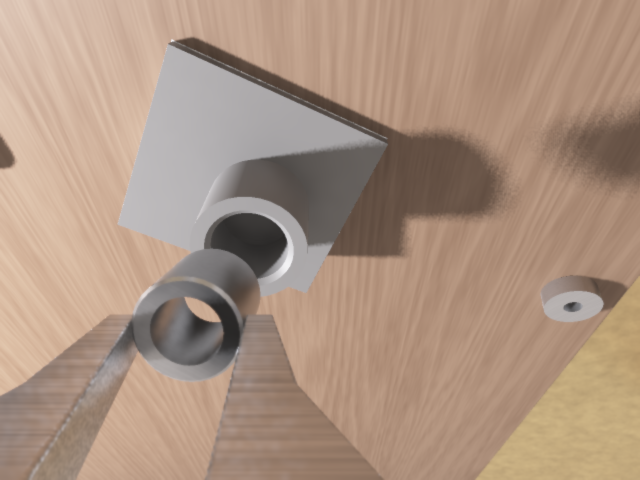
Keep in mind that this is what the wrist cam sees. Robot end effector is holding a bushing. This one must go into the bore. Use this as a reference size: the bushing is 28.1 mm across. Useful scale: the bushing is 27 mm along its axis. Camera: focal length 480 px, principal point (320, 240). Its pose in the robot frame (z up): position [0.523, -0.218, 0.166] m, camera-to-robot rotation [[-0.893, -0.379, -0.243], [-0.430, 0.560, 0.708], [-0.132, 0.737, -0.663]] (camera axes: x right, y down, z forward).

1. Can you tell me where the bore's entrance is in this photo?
(249, 250)
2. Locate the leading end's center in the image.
(214, 293)
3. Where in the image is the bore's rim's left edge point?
(210, 240)
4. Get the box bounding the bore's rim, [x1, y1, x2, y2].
[209, 215, 288, 282]
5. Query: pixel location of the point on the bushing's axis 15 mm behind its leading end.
(200, 312)
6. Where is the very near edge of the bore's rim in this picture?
(258, 217)
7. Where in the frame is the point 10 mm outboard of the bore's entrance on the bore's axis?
(245, 265)
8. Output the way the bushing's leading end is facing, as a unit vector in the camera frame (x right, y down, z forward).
[0.03, -0.23, 0.97]
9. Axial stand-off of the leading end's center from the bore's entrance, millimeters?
33 mm
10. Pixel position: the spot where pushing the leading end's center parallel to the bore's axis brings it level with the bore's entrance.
(231, 238)
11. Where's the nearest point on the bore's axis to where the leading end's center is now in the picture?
(235, 307)
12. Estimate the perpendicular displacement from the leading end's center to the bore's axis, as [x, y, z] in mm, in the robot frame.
[-7.7, 1.8, 0.7]
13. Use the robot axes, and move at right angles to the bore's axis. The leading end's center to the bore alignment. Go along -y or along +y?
+y
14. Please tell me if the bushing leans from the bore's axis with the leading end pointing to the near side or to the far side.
far side
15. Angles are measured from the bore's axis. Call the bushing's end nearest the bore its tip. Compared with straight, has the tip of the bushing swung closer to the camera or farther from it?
farther
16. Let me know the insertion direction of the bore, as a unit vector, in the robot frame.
[-0.01, 0.33, -0.94]
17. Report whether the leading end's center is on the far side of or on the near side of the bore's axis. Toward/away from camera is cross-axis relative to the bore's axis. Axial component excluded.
near side
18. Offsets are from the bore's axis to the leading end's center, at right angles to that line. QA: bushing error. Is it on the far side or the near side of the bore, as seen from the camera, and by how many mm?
Near side, 3 mm
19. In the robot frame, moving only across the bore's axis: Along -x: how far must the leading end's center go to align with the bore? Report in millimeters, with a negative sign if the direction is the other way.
8
